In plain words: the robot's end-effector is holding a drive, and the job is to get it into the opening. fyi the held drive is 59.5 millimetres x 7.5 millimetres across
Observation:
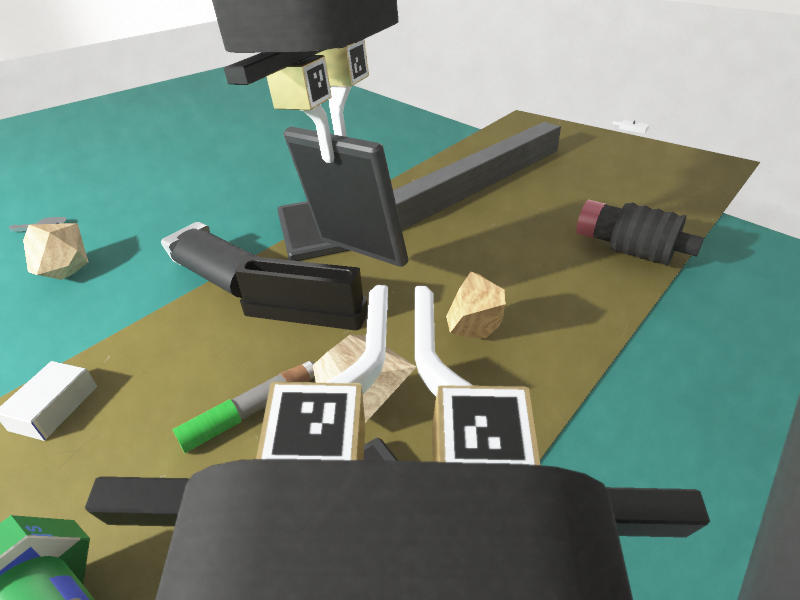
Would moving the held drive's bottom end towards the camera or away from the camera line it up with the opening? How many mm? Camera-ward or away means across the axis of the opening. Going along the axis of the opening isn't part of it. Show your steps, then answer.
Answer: Lower end at (363, 251), opening at (296, 269)
Gap along the axis ≈ 3.3 mm
Pushed straight in, it lands at (364, 256)
Its miss has a component of 3.6 px away from the camera
Scale that way ≈ 1.02 px/mm
Offset = 3.6 / 1.02 = 3.5 mm
So: towards, 3.5 mm
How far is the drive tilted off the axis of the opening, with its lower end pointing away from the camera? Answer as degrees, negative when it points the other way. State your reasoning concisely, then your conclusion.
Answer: Lower end at (363, 251)
50 mm back along its center line: (340, 172)
If it were straight, that would be at (354, 165)
The difference has a component of 3.3 px towards the camera
At about 0.88 px/mm, that's 3.3 / 0.88 = 3.8 mm
Its top leans asin(3.8 / 50) = 4° that way, so its lower end points away from the camera
So: 4
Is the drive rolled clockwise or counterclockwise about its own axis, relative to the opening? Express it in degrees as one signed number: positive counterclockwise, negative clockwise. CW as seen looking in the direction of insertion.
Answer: -22
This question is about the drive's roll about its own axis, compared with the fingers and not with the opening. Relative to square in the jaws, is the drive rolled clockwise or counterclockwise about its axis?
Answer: clockwise
